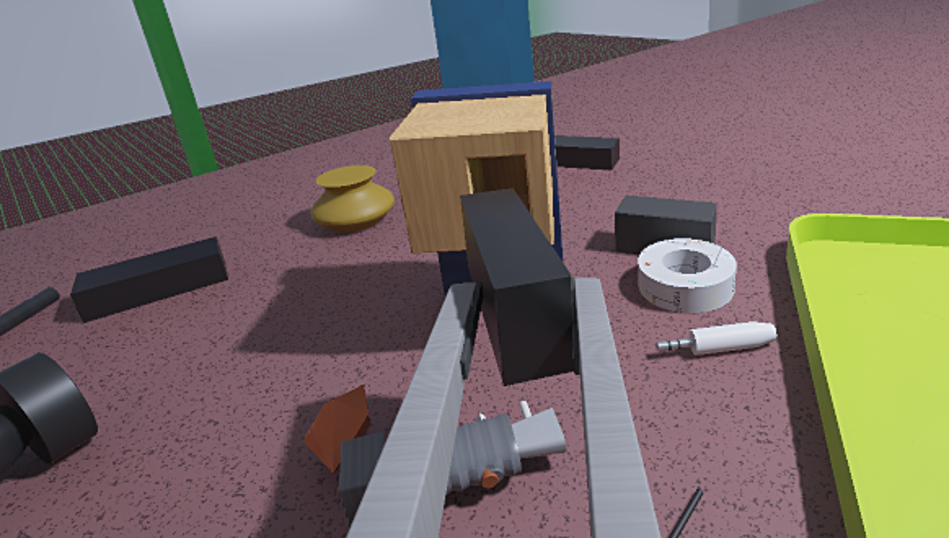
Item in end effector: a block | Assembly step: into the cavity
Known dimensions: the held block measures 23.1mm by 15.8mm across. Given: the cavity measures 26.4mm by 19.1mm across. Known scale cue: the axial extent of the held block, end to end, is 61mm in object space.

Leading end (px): (490, 227)
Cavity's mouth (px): (500, 193)
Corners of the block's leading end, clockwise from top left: (459, 195), (512, 187), (518, 258), (468, 266)
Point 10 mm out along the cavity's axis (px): (498, 206)
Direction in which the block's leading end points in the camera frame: [-0.25, -0.30, 0.92]
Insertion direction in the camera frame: [0.00, -0.40, 0.91]
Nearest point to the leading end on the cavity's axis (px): (493, 228)
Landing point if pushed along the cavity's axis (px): (497, 193)

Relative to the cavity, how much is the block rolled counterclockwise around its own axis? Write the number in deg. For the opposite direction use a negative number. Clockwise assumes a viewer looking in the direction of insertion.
-1

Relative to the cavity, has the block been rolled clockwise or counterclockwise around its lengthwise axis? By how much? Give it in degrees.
Clockwise, 1°

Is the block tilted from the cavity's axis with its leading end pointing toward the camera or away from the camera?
Away

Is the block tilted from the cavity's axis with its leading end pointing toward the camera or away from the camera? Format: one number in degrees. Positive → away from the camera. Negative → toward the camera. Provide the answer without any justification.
9

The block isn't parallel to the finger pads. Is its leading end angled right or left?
Left

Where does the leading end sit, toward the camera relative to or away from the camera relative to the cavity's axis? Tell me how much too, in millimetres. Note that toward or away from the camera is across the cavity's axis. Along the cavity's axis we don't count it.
0.0 mm

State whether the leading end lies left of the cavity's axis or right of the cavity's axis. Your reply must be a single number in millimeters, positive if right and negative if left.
-1.0

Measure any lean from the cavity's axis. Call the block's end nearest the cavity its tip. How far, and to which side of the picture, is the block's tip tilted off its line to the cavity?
13° to the left
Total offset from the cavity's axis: 1.0 mm
